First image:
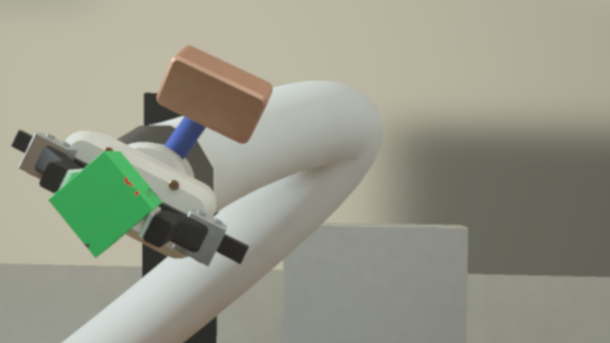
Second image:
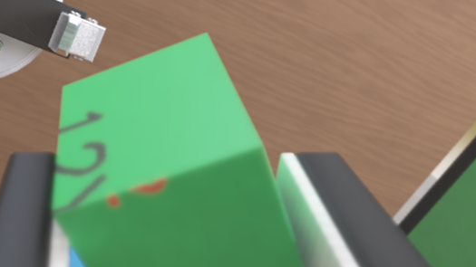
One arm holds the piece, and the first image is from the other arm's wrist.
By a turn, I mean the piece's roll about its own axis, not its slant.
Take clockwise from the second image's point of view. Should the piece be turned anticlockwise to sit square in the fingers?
no
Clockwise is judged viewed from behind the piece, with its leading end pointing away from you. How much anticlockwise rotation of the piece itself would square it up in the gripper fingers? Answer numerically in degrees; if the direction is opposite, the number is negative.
-23
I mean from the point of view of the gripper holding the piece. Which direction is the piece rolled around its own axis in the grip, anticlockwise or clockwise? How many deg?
anticlockwise, 23 degrees
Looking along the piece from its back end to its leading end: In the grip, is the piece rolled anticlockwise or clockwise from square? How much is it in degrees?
anticlockwise, 23 degrees
